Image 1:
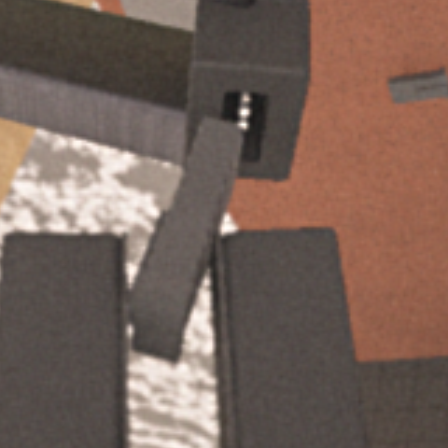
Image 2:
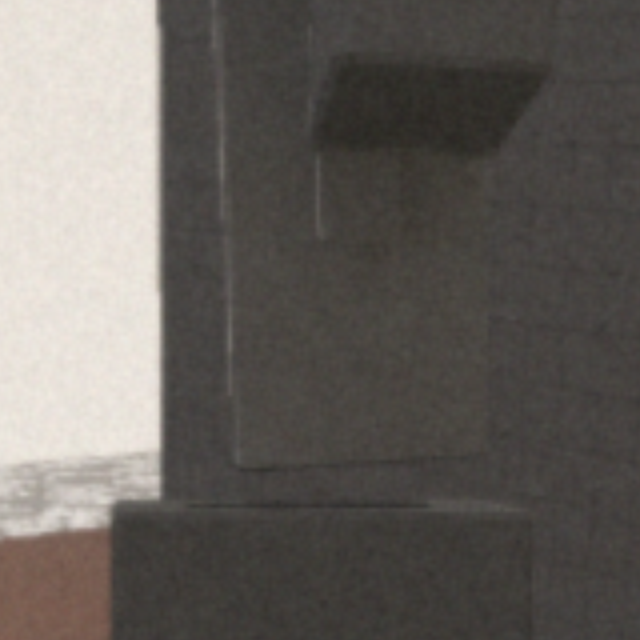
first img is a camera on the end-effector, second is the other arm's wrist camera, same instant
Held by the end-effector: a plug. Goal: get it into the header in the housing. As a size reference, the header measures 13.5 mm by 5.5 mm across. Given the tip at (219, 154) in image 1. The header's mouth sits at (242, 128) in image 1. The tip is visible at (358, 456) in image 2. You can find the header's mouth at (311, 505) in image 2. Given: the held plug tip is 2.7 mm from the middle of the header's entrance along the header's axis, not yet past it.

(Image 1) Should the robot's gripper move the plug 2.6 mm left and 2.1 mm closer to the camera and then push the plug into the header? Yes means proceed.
No. That move goes the wrong way. Swing the plug's tail end 11 deg right and 4 deg farther from the camera, pivoting on its tip. Move the plug 2.6 mm right and 2.1 mm closer to the camera. Then slide it straight in.
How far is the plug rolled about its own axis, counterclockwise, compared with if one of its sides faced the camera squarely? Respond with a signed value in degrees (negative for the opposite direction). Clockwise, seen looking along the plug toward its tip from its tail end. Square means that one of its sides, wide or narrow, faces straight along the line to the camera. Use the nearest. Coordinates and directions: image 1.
+7
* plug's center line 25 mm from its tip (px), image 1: (158, 323)
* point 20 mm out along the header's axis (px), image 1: (232, 269)
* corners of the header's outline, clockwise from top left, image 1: (224, 90), (271, 94), (259, 162), (216, 159)
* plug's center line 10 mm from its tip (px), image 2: (353, 264)
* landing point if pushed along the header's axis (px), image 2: (357, 507)
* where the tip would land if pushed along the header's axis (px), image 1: (220, 137)
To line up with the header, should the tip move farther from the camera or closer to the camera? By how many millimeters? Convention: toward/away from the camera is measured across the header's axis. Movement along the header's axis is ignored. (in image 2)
farther, 2.3 mm
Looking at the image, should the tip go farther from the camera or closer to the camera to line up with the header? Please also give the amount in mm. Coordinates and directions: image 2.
farther, 2.3 mm
